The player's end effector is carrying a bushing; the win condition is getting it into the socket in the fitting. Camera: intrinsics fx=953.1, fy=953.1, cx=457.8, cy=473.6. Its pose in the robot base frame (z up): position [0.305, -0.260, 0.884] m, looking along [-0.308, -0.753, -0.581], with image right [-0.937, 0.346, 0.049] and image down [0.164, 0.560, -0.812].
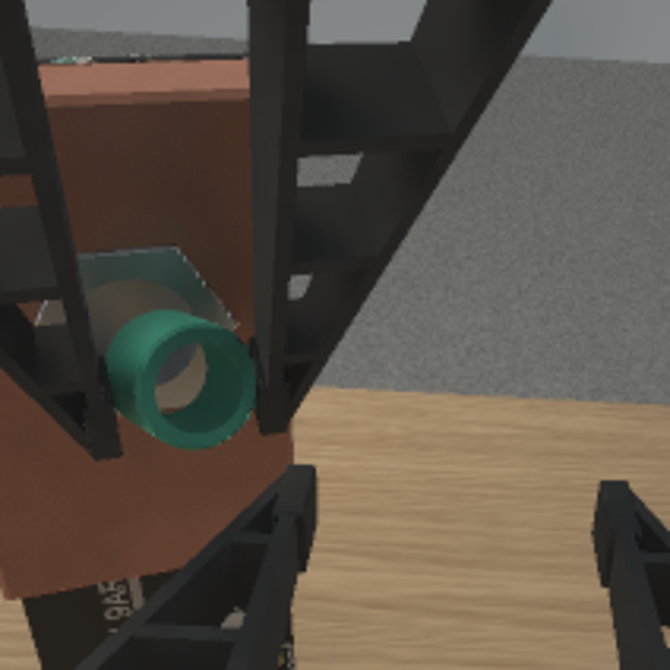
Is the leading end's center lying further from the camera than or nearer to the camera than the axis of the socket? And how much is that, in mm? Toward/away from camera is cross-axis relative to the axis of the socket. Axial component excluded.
Further, 2.3 mm

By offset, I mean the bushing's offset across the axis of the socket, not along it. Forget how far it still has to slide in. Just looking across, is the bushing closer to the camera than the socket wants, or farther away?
farther away

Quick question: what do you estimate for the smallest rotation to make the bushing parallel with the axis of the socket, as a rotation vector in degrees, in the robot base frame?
[-14, 0, -18]

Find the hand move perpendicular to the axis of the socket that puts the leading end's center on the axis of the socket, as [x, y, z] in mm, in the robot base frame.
[4.3, 0.0, 2.1]

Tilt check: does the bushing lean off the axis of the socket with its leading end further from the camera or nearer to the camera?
Further

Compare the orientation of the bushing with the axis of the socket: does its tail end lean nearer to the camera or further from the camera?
Nearer

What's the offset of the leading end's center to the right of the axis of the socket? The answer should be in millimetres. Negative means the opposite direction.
4.2

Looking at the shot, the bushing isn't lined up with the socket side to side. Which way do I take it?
Left

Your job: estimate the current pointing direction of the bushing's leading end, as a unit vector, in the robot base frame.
[0.30, -0.92, -0.24]

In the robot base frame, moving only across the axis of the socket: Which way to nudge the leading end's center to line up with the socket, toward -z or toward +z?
+z

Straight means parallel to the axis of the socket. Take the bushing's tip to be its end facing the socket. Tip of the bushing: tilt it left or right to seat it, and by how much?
Right by 18.4°

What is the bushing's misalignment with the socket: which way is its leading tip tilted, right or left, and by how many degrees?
Left, 18.4 degrees

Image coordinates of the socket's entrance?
[135, 336]

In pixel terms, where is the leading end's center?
[165, 370]

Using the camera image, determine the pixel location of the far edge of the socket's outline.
[147, 389]

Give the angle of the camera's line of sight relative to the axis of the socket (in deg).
26.8°

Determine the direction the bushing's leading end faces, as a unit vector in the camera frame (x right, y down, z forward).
[-0.62, -0.27, 0.74]

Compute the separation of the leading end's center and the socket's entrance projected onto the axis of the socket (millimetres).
11.5 mm

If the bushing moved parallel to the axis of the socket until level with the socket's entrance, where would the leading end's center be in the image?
[158, 343]

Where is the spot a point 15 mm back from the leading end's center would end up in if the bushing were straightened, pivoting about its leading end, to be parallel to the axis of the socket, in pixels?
[174, 409]

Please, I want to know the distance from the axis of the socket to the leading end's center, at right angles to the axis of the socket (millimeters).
4.8 mm
